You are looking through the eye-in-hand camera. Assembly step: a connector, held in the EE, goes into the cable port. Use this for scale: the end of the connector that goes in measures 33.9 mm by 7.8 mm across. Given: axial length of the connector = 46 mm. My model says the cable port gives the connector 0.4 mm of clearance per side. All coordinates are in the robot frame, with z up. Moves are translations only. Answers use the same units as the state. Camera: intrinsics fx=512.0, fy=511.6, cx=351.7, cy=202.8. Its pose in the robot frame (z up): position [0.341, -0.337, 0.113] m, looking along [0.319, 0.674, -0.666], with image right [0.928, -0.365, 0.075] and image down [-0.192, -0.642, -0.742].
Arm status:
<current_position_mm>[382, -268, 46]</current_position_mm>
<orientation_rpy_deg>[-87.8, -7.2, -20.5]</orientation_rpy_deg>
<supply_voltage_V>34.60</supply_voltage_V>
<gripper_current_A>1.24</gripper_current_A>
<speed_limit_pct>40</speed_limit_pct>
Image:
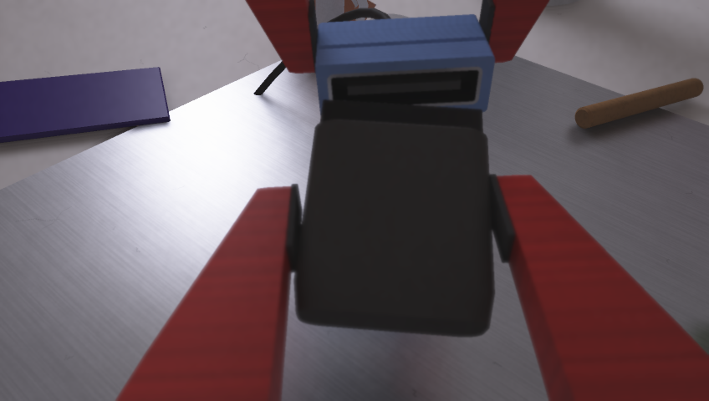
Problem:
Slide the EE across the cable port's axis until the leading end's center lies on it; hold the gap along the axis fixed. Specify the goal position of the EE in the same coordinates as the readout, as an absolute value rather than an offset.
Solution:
[384, -269, 45]
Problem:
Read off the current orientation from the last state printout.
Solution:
[-87.8, -7.2, -20.5]
